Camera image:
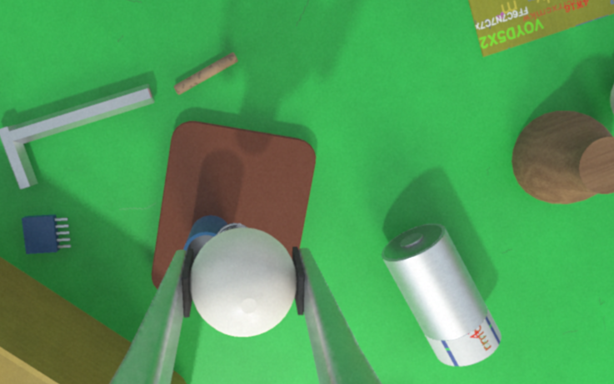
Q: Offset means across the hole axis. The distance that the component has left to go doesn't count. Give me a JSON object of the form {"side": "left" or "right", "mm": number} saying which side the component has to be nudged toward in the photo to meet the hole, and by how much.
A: {"side": "left", "mm": 11}
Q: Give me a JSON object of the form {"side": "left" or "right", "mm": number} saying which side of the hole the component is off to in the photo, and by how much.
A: {"side": "right", "mm": 11}
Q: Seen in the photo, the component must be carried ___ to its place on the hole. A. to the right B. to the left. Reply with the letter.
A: B
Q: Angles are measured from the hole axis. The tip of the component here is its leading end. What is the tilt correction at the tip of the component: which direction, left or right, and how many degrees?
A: Right, 6°
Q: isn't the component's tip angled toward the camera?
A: yes
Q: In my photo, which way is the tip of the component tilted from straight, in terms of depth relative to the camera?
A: Toward the camera
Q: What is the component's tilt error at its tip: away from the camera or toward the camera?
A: The tip is off by 4° toward the camera.
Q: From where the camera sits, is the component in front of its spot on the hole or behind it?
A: in front
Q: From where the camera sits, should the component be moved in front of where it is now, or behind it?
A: behind
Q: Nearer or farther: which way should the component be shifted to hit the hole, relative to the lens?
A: Farther
